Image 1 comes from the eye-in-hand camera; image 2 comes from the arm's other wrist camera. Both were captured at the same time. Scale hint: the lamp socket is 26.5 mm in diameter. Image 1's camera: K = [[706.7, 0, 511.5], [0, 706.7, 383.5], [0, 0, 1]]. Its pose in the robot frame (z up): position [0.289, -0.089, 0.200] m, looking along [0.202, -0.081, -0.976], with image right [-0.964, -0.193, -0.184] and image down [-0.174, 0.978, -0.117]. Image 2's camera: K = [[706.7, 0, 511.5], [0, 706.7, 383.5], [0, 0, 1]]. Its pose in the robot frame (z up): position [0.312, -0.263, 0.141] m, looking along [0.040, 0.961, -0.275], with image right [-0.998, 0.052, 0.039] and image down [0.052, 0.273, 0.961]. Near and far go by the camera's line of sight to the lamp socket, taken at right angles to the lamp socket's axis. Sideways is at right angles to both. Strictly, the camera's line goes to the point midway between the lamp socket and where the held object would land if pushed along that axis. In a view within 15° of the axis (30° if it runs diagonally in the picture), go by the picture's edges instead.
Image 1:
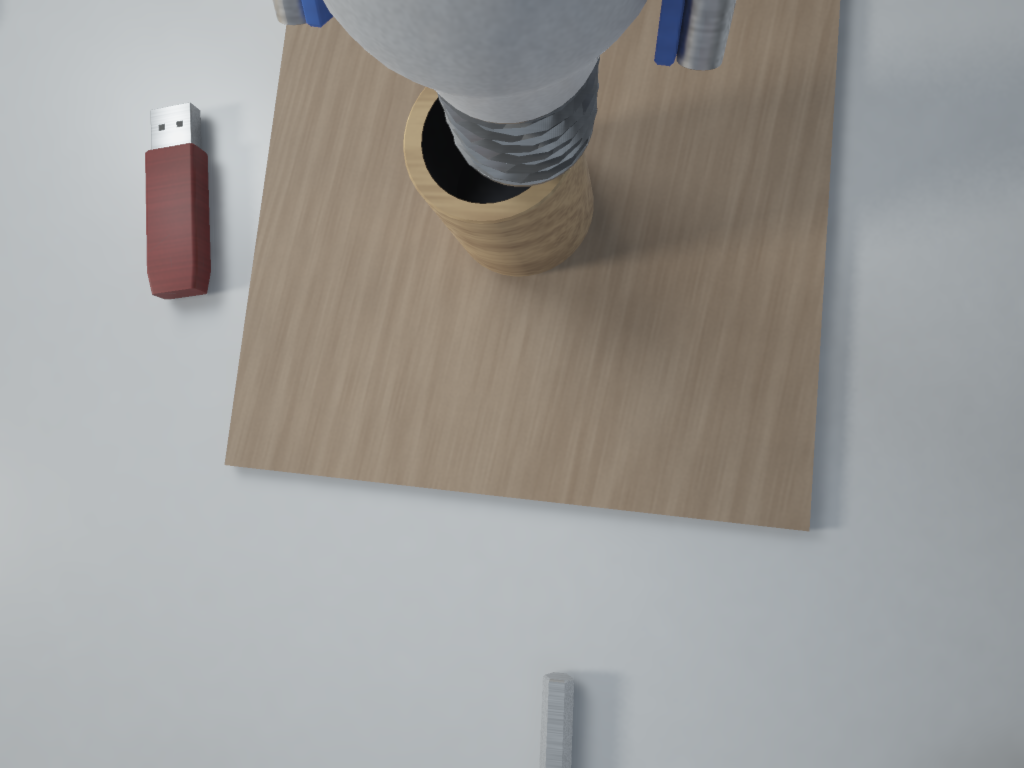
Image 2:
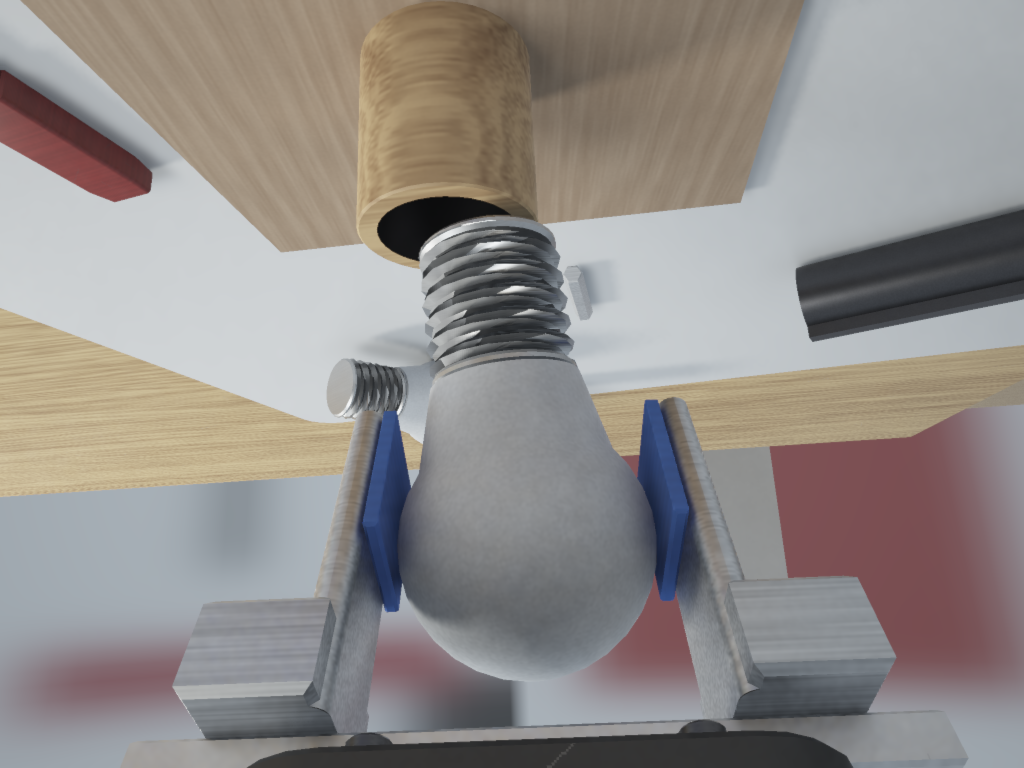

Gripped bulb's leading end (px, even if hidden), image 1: [524, 120]
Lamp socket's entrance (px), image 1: [489, 135]
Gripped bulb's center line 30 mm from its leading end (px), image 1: [507, 18]
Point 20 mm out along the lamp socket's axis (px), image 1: [461, 77]
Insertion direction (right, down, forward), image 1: [0.18, 0.12, 0.98]
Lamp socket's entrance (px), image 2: [448, 233]
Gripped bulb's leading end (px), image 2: [487, 248]
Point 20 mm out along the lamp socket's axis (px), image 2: [450, 334]
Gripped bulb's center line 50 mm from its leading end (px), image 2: [524, 523]
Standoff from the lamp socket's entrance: 4.3 mm
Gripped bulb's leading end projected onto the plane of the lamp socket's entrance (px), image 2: [486, 227]
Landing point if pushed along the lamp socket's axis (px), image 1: [528, 131]
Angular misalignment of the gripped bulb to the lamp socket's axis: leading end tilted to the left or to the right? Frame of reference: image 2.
Left
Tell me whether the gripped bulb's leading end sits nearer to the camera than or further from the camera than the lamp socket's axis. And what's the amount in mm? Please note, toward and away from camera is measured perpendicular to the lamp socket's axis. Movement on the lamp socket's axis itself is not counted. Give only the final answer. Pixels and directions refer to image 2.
Nearer, 2.3 mm
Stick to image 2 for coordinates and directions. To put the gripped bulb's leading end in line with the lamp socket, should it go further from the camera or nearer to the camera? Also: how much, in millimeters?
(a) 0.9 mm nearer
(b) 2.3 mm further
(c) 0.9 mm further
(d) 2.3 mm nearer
b
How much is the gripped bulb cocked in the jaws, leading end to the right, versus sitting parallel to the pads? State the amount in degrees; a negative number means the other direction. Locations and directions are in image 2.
-5
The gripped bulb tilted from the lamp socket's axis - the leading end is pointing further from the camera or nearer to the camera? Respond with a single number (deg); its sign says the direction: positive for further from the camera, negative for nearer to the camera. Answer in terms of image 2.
0
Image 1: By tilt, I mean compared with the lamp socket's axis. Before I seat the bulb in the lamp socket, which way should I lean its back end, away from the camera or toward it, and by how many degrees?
Away from the camera, by 3 degrees.
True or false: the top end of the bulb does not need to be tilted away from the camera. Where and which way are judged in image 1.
False
